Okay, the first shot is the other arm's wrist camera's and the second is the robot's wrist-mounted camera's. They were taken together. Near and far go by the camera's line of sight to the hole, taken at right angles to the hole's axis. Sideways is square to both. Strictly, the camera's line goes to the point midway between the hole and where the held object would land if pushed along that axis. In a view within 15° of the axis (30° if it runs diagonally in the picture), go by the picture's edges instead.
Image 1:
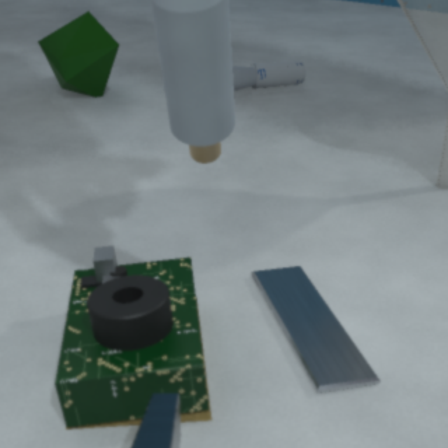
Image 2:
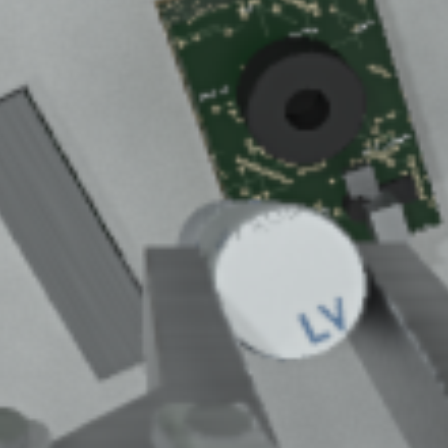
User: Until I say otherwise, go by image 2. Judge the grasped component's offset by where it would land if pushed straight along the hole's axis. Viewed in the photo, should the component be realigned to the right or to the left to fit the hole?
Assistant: Right

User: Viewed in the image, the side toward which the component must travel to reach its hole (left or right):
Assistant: Right

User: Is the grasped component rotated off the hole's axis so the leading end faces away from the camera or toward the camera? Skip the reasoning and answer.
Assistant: away

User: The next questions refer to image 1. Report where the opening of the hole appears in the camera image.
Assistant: [127, 295]

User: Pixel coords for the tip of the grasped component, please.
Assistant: [205, 152]

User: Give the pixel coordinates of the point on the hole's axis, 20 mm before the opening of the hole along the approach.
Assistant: [113, 215]

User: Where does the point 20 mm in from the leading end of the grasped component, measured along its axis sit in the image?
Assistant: [197, 72]

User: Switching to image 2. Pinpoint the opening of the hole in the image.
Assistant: [307, 110]

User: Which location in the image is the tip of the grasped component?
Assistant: [221, 246]

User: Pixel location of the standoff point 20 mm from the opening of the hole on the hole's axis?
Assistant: [341, 156]

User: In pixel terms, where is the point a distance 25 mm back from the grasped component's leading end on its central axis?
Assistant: [237, 254]

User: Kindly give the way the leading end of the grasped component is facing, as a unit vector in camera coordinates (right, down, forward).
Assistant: [0.11, 0.07, 0.99]

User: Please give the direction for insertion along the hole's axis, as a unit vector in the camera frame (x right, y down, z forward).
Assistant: [-0.02, -0.32, 0.95]

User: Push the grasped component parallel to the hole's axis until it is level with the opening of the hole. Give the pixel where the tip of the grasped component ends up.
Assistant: [184, 163]

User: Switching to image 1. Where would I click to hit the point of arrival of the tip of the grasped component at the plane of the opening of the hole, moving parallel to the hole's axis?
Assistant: [218, 281]
